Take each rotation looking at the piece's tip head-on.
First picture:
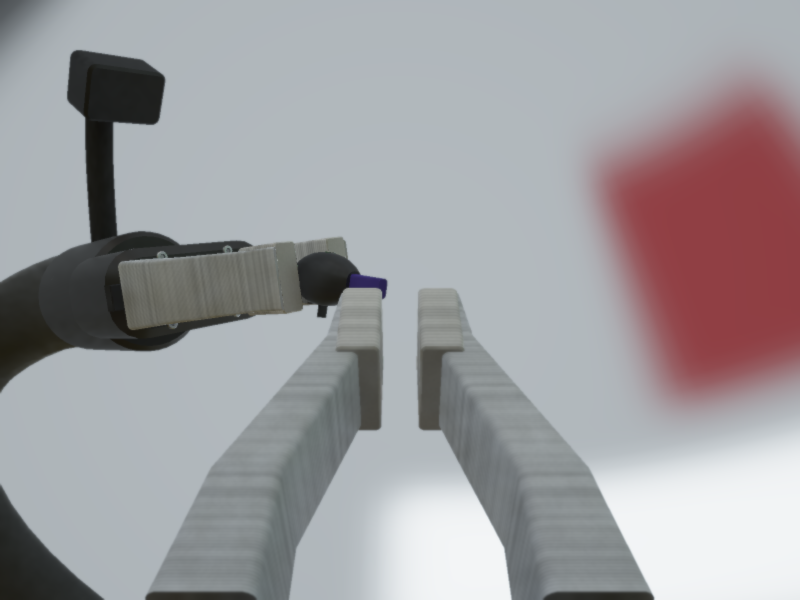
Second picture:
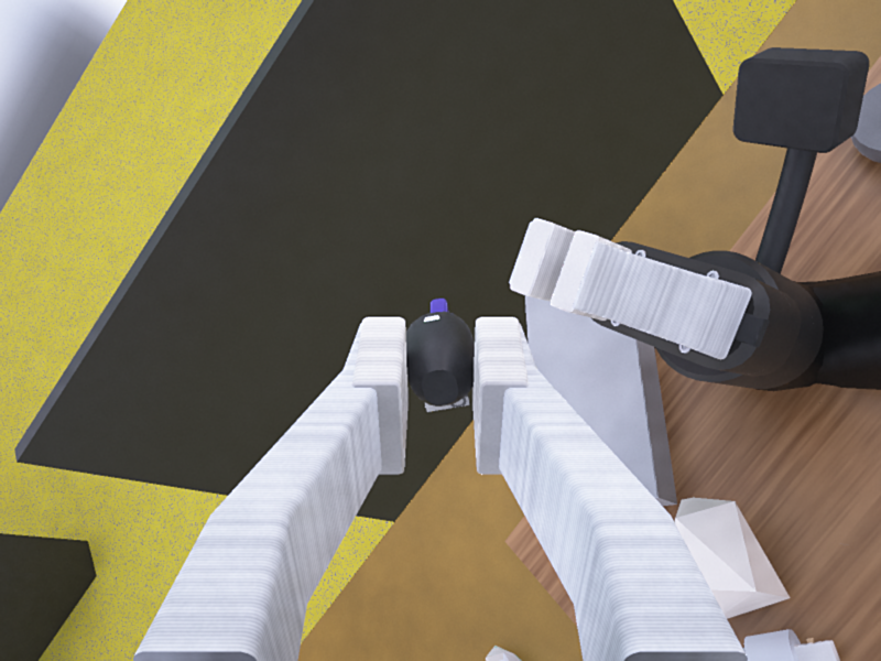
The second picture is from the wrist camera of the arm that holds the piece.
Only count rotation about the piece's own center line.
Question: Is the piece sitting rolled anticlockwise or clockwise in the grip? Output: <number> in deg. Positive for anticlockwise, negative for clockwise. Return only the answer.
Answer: -11
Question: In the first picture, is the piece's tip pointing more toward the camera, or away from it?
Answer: toward
